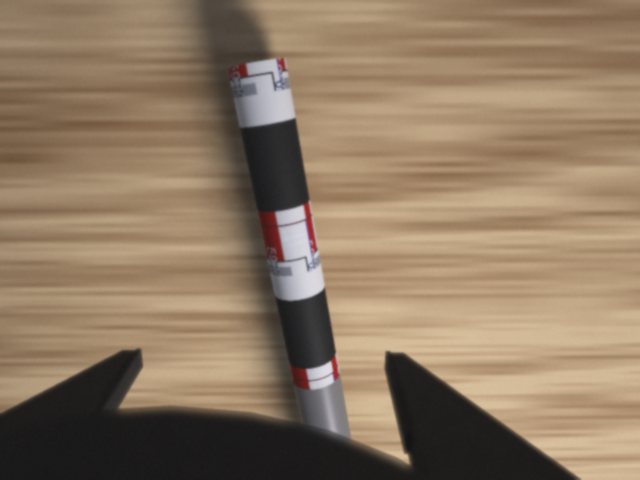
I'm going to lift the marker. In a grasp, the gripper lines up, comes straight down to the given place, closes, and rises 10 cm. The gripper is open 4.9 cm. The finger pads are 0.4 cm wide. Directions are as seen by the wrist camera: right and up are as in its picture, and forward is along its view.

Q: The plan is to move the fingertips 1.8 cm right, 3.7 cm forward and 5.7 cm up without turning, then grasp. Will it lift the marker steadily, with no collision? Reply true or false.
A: false
